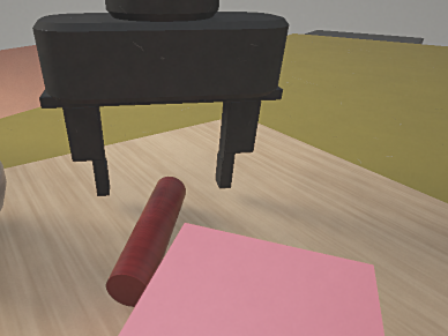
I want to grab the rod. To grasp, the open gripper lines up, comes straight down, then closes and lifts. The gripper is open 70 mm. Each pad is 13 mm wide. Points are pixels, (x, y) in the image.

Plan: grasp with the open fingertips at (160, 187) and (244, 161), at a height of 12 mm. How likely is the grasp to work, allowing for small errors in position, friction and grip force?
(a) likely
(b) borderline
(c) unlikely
c
